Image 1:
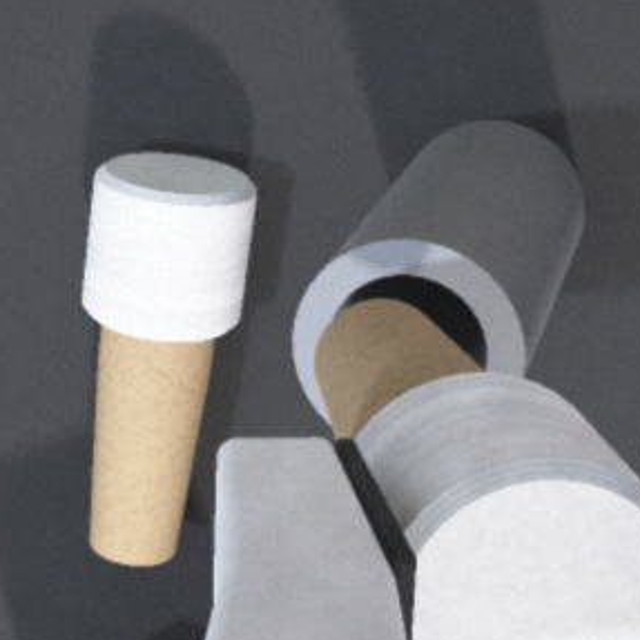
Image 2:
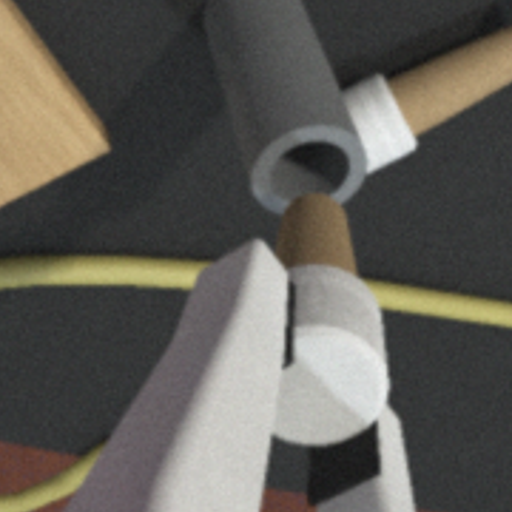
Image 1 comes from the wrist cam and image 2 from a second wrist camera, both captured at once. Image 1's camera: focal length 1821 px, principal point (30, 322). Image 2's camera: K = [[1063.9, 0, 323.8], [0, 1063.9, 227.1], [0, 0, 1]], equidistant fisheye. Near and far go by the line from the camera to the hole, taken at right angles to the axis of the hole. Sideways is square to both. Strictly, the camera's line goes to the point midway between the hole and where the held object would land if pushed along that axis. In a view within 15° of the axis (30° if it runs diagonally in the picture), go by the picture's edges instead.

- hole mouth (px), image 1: (406, 351)
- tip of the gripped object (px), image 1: (378, 360)
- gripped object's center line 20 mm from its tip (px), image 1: (433, 447)
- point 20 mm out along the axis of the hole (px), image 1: (357, 433)
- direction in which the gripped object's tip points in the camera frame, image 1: [-0.01, -0.29, 0.96]
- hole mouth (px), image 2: (310, 172)
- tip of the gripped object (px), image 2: (313, 222)
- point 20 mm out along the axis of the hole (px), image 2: (340, 257)
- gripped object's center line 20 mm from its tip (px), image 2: (314, 284)
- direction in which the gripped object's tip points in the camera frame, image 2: [-0.01, -0.45, 0.89]
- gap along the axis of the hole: 9.9 mm
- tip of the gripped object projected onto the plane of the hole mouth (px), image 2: (299, 182)
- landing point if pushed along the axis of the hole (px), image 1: (401, 323)
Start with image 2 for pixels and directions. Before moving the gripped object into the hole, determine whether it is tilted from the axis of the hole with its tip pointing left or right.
right
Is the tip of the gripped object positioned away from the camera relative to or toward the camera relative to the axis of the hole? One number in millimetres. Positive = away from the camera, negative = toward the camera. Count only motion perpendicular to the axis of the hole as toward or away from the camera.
1.2
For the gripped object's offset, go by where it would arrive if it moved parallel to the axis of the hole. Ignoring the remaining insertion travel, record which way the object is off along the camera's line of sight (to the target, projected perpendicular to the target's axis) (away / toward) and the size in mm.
Away, 1.2 mm
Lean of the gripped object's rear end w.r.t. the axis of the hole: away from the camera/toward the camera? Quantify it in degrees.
21.1° toward
